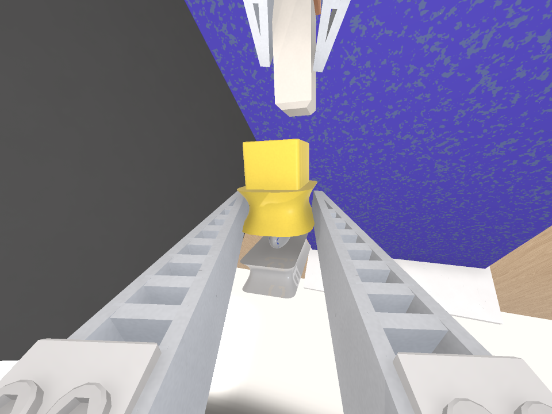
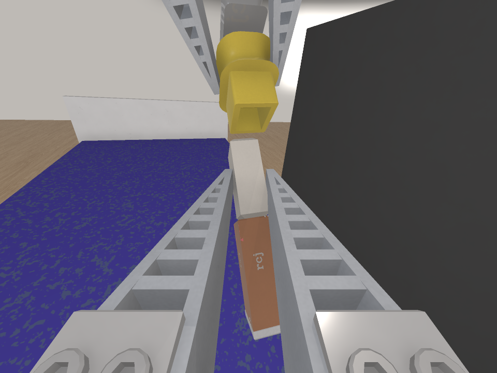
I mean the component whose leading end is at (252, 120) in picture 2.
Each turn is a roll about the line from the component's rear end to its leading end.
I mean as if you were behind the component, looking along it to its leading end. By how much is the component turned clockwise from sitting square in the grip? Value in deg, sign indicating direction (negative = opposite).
-14.8
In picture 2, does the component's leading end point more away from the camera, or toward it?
Toward
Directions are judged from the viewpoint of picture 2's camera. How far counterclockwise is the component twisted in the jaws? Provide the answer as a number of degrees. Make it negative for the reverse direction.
-14.8
